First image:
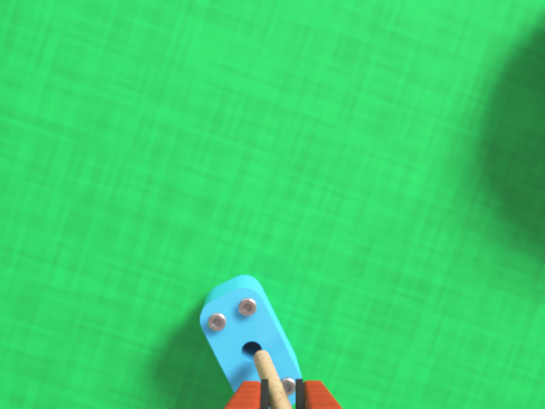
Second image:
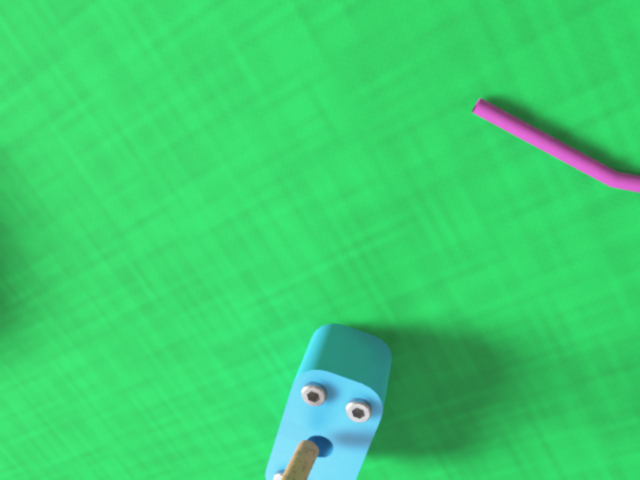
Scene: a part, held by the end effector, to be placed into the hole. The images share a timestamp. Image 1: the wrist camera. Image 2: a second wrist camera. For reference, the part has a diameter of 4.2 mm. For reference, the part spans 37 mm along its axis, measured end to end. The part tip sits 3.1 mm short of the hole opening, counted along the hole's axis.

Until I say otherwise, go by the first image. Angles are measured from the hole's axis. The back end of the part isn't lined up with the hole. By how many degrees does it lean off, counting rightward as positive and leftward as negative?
+6°
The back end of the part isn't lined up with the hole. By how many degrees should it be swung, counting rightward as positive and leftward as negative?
-6°
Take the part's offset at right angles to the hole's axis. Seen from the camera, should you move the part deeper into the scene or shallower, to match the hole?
Shallower
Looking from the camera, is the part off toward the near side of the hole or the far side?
Far side
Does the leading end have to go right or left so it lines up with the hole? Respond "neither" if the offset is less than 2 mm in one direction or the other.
left
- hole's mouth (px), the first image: [251, 351]
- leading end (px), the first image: [261, 357]
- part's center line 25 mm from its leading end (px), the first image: [278, 401]
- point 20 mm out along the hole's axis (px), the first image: [252, 383]
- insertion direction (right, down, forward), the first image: [-0.05, -0.06, 1.00]
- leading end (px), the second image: [308, 448]
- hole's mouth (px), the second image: [319, 446]
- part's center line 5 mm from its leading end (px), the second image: [300, 466]
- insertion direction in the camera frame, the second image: [0.21, -0.40, 0.89]
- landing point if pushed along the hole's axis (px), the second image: [312, 437]
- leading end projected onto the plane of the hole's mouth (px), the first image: [261, 353]
